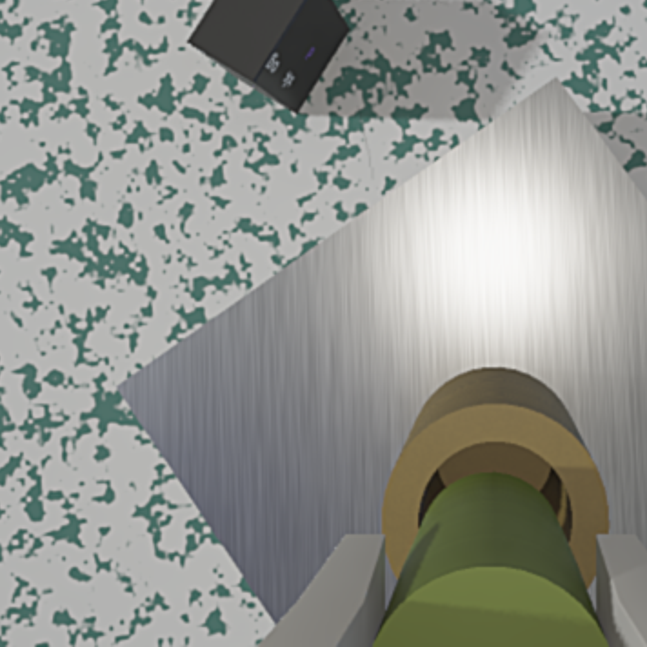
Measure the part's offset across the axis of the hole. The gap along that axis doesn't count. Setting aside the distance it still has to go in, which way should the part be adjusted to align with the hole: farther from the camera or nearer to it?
Nearer
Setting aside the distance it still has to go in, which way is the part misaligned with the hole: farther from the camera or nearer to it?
Farther
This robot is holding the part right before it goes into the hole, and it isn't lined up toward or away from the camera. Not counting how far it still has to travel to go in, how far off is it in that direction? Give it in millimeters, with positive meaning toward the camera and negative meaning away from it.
-2 mm
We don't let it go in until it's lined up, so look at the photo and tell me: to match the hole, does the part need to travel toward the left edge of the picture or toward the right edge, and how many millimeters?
Toward the right edge, 1 mm
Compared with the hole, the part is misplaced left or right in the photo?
Left
